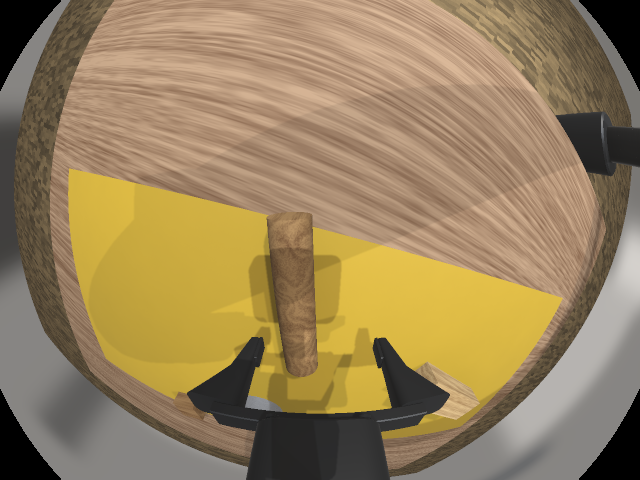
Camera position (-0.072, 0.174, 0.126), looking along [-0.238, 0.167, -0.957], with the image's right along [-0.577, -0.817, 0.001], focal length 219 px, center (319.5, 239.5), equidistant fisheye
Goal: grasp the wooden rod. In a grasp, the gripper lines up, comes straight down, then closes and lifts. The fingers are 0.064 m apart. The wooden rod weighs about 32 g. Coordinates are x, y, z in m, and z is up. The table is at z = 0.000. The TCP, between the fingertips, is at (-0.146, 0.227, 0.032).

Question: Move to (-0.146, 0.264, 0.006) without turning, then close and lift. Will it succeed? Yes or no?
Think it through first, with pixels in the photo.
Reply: Open fingertips: (236, 335) and (321, 340)
Their height above the table: 0.006 m
Way in: clear.
The fingers overlap it by 0.018 m from their tips.
Width at the pads: 0.024 m
Once gripped, the pads press on it about 5° from head-on.
Weight: about 32 g
Center of mass: (295, 306), 0.035 m horizontally from the middle of where it's gripped
The pads can hold that.
Answer: Yes

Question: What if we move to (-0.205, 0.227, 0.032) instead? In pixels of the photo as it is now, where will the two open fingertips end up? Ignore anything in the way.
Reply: (321, 389) and (407, 382)

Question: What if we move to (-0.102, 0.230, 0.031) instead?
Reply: (208, 287) and (326, 293)

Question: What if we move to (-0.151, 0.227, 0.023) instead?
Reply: (271, 336) and (373, 336)

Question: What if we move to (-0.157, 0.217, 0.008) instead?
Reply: (293, 322) and (385, 320)
